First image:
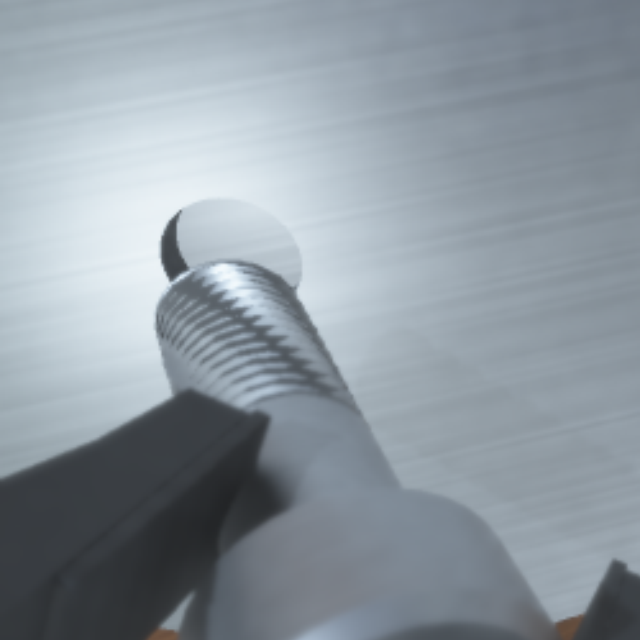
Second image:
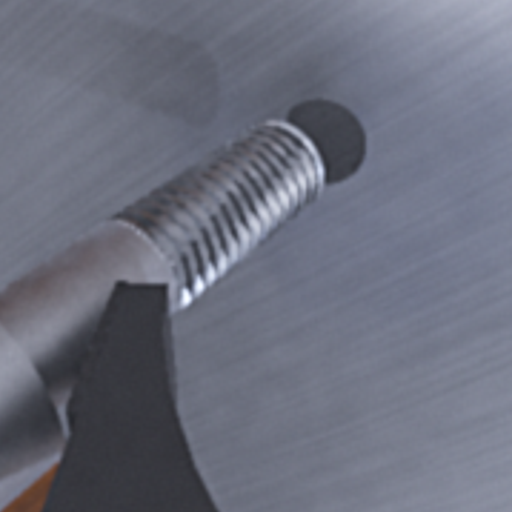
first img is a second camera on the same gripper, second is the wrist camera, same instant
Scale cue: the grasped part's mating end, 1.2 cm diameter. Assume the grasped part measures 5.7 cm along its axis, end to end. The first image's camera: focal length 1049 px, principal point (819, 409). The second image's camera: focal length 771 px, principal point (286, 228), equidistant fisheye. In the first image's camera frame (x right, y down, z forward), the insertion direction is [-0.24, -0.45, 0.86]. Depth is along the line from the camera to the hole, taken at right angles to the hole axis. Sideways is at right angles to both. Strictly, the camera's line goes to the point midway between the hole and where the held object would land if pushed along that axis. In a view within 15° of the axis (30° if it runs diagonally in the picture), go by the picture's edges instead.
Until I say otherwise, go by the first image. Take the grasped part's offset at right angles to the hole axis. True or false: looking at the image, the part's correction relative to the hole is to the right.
False

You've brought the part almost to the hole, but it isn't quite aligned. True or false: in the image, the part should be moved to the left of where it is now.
True

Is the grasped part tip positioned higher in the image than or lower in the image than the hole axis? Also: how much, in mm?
lower, 2.0 mm

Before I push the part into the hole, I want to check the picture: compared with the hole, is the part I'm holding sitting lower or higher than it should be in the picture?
lower

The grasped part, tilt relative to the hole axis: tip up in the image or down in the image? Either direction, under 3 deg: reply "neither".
up

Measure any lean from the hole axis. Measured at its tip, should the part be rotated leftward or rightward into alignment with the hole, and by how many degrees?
Rightward, 20°

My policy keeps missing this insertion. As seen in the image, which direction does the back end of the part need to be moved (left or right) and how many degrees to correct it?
Left, 20 degrees
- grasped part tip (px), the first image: (229, 319)
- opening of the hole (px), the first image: (232, 260)
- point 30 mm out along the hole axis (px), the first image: (132, 395)
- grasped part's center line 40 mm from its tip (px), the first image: (336, 570)
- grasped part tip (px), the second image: (284, 163)
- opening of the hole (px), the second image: (321, 142)
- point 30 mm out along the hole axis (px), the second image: (261, 247)
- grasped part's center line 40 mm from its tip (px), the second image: (36, 343)
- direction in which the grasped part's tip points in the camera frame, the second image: [0.56, -0.46, 0.69]
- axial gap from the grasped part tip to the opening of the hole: 10.6 mm
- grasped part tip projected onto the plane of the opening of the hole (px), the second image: (303, 134)
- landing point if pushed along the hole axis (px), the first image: (256, 278)
